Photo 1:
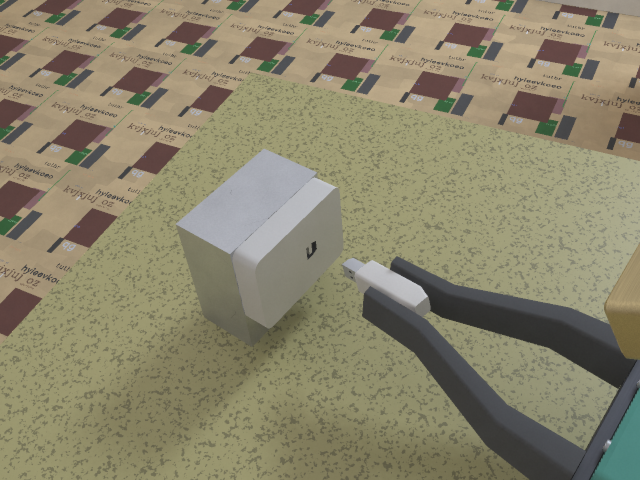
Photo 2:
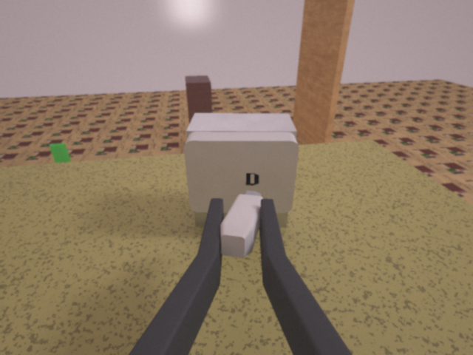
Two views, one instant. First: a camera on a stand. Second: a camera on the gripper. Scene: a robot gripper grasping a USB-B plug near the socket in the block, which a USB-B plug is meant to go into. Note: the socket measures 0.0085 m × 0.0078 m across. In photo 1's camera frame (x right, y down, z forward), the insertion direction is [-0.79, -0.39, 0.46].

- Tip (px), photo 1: (348, 266)
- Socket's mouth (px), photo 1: (311, 249)
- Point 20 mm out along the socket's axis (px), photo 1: (343, 266)
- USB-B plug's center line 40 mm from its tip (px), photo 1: (407, 299)
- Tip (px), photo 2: (253, 198)
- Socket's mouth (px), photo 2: (252, 179)
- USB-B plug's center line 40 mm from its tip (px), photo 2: (238, 234)
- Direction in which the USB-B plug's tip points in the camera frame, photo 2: [0.21, -0.29, 0.93]
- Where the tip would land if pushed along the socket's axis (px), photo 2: (252, 176)
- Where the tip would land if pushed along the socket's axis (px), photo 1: (311, 247)
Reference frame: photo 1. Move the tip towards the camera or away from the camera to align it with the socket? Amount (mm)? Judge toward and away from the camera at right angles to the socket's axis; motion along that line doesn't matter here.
Away, 1.6 mm
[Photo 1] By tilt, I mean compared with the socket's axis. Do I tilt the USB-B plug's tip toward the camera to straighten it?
Yes.
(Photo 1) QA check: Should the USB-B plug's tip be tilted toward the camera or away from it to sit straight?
The tip should be tilted 17° toward the camera.
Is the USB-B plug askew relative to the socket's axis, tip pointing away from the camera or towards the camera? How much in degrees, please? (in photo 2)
Away, 14 deg
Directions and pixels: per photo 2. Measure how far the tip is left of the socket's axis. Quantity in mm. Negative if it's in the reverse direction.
-0.2
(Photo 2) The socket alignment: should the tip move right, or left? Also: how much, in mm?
Left, 0.2 mm
